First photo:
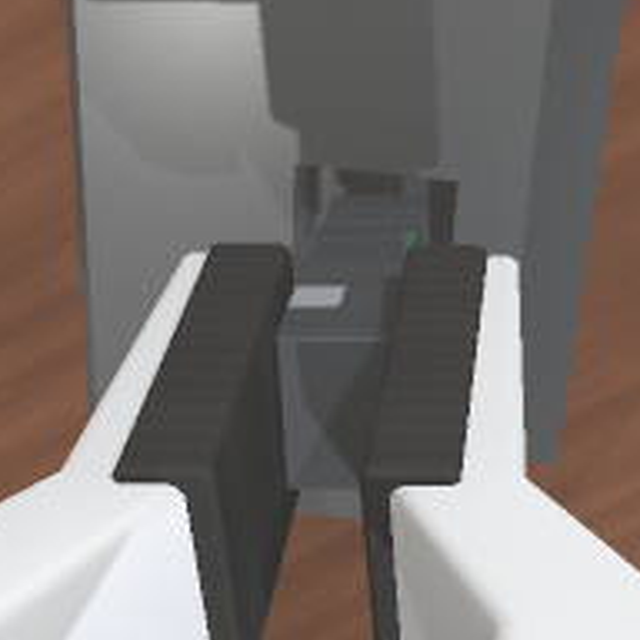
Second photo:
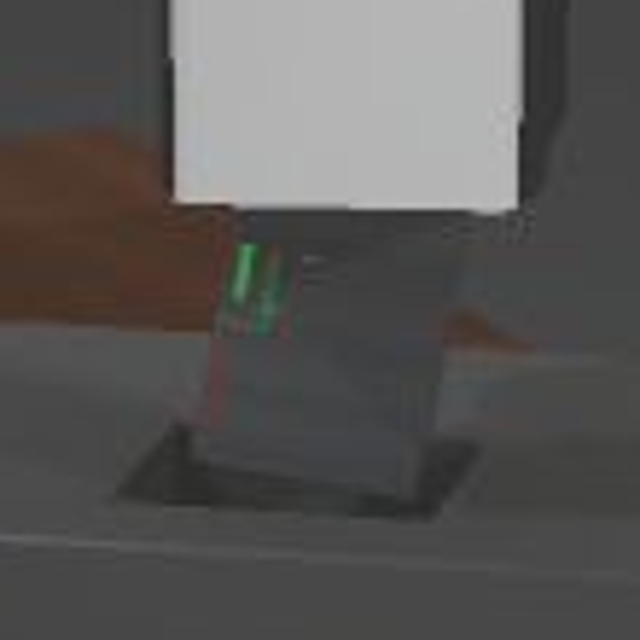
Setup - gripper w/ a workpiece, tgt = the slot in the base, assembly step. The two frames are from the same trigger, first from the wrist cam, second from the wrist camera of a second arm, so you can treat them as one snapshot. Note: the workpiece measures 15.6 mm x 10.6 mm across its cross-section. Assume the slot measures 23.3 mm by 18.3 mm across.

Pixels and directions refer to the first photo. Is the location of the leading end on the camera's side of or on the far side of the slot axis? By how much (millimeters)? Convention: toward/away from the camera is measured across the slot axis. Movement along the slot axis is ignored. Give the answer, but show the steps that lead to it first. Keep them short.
The first photo: leading end at (383, 259), slot at (371, 259)
The second photo: leading end at (310, 458), slot at (299, 470)
Let g be the gap along the axis, d the offset away from the first photo's camera, and s the offset to the right in the first photo
s ≈ 1.4 mm
In the first photo it looks -0.3 mm out along the axis: 0.56 g + 0.83 d - 0.01 s = -0.3
In the second photo it looks 0.9 mm out along the axis: 0.95 g + 0.12 d - 0.29 s = 0.9
Solving: g = 1.6 mm, d = -1.4 mm
Final answer: 1.4 mm to the camera's side
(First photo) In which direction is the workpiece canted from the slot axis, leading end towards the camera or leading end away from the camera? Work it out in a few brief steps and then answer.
If it were straight, the workpiece would be seen about 34° from end-on
It's seen about 24° from end-on
Its tail end leans 34 - 24 = 10° towards the camera, so its leading end points away from the camera
Final answer: Away
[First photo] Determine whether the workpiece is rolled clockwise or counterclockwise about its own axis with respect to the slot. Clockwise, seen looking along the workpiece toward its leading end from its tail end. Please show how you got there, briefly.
Across its leading end, its midline runs from (337, 259) to (430, 259)
Matched to the slot, that would run from (337, 254) to (430, 264)
So it's rolled about 6° counterclockwise
Final answer: Counterclockwise
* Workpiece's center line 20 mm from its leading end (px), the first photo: (361, 338)
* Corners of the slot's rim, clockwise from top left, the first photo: (294, 163), (458, 181), (442, 348), (289, 333)
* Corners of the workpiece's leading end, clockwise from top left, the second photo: (213, 413), (427, 453), (410, 503), (189, 463)
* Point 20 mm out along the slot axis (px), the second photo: (301, 201)
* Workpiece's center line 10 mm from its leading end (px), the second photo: (335, 326)
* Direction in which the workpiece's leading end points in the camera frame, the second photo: [-0.21, 0.96, 0.19]
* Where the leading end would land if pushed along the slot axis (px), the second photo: (310, 478)
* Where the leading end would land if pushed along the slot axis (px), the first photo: (385, 252)
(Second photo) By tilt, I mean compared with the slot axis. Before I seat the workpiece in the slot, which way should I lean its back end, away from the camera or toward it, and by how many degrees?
Away from the camera, by 3 degrees.
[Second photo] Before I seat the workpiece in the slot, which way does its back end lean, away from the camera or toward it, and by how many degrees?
Toward the camera, by 3 degrees.
